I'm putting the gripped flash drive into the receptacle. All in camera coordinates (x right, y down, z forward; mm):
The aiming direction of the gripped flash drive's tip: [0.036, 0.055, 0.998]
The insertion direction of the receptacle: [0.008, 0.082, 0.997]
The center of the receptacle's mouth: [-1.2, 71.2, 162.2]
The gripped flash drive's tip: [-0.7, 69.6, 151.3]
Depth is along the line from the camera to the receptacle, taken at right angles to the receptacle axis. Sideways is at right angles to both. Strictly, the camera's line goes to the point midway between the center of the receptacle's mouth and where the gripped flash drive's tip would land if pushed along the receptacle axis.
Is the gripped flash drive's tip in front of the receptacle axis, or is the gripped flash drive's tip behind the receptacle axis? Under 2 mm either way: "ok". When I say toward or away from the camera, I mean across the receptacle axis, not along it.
ok

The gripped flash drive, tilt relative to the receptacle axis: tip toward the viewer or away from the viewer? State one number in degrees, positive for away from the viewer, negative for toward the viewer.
-2

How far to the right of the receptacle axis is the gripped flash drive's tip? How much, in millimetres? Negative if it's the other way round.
1

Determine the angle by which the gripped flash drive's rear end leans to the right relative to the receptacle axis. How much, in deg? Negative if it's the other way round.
-2
